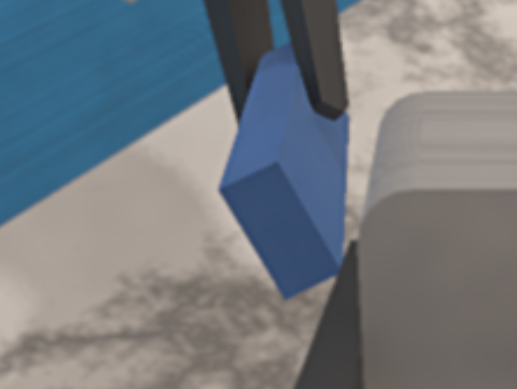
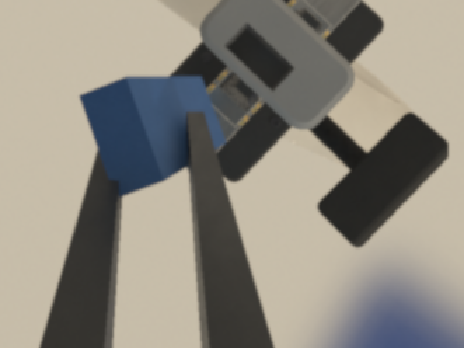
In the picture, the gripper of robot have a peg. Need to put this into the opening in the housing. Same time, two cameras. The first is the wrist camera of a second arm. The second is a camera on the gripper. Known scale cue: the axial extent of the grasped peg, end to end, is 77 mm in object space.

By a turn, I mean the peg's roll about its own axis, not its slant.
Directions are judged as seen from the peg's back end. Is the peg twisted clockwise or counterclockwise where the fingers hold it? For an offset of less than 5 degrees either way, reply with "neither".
Counterclockwise

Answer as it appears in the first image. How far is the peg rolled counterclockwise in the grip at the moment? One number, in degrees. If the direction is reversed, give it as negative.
-21

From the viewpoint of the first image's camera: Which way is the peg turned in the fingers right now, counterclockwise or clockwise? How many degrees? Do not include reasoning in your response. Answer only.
Clockwise, 21 degrees

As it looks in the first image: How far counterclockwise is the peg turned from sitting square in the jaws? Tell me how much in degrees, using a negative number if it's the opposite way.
-21

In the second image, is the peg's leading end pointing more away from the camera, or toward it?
Away
